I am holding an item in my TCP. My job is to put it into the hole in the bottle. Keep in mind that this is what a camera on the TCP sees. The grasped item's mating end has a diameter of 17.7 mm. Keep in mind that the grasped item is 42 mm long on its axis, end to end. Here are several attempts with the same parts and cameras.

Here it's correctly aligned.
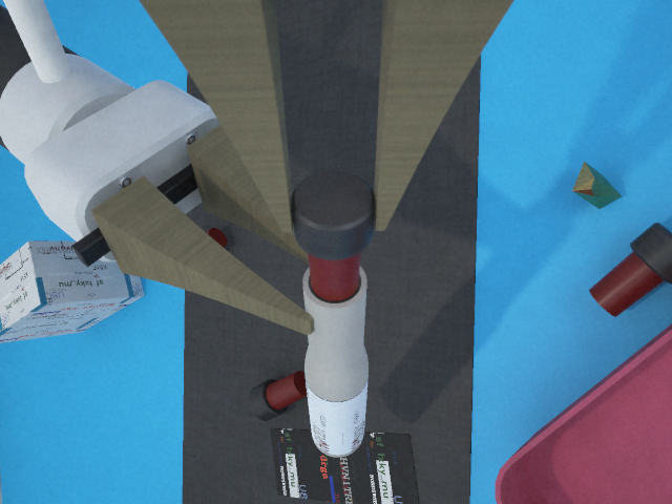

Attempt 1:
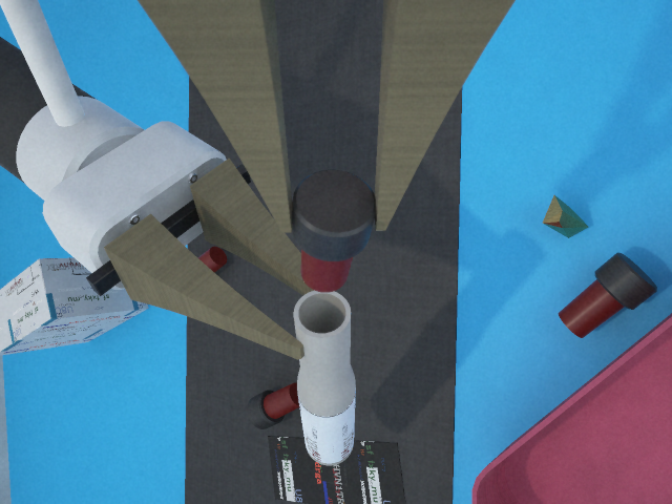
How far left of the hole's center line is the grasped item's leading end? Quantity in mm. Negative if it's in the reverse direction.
-2

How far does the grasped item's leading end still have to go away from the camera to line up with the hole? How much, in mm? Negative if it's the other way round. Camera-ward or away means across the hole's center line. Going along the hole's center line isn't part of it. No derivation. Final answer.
1

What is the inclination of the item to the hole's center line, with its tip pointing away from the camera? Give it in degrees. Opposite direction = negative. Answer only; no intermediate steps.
7.2
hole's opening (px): (322, 312)

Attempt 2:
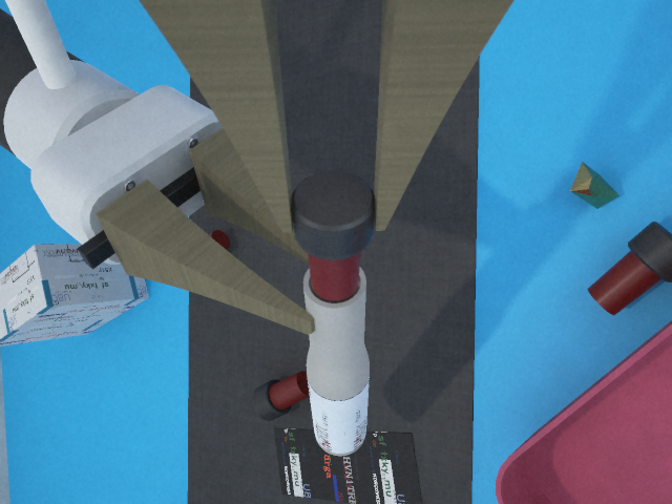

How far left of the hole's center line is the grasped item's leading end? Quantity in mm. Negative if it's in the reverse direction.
0

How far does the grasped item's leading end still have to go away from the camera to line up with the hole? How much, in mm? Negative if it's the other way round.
2

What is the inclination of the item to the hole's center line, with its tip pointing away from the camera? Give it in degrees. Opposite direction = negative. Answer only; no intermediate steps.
0.2
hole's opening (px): (334, 281)

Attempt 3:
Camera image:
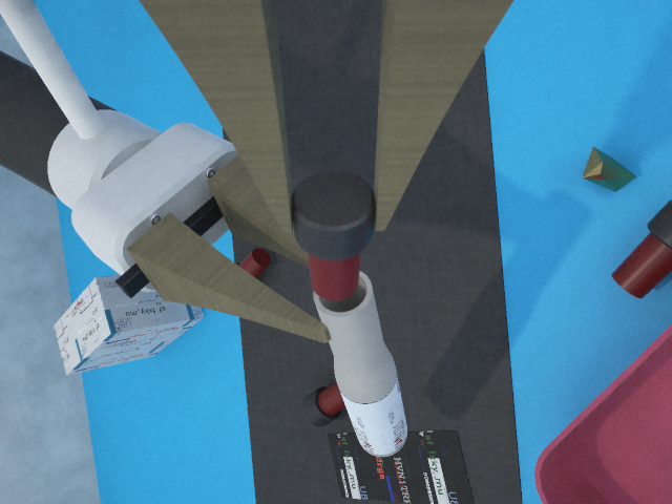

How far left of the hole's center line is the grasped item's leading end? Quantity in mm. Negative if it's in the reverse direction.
2

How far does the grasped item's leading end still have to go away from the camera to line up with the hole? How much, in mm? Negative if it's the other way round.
6

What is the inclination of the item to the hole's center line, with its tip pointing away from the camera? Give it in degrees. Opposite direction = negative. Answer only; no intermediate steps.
2.7
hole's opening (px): (342, 291)

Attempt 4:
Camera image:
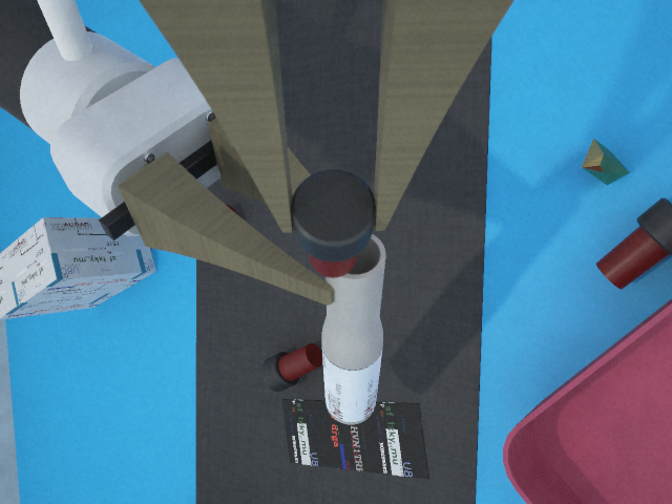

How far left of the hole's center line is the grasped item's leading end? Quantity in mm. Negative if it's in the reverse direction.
8

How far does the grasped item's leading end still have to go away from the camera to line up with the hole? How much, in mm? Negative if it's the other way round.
3

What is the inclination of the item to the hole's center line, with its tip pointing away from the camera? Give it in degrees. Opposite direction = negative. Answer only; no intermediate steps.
16.0
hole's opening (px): (354, 253)

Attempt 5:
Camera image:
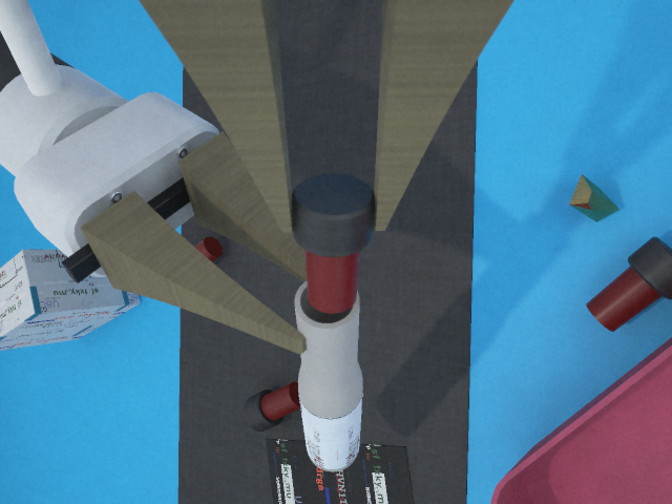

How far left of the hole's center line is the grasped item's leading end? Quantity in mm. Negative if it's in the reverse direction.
-2

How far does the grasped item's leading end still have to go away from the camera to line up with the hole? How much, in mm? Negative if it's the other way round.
0

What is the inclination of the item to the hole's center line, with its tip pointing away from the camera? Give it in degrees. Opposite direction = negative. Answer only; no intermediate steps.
-12.1
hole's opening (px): (327, 300)

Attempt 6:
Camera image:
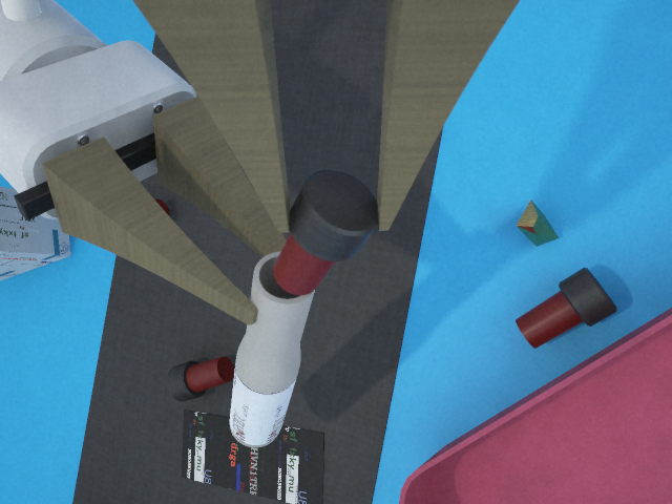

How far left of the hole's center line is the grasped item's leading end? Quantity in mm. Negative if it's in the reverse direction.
-3

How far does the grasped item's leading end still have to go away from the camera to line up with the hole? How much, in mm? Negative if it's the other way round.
1
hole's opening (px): (285, 276)

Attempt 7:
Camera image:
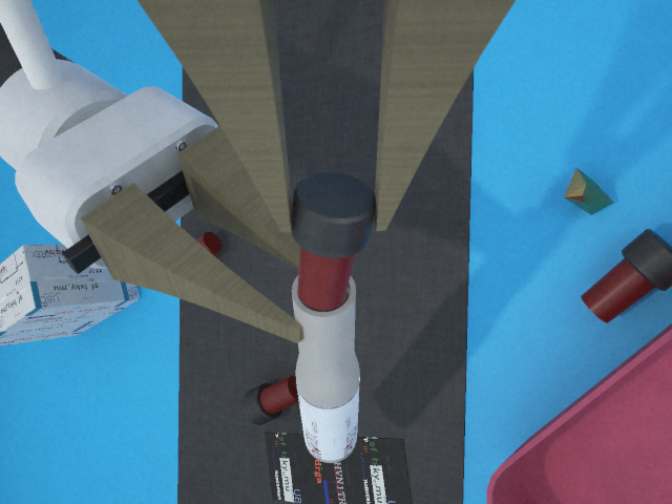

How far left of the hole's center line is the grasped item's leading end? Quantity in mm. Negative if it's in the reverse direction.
1

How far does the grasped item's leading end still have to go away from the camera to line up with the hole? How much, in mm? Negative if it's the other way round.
3

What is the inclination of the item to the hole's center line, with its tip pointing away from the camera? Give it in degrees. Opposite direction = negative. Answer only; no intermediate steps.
-8.6
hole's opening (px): (323, 289)
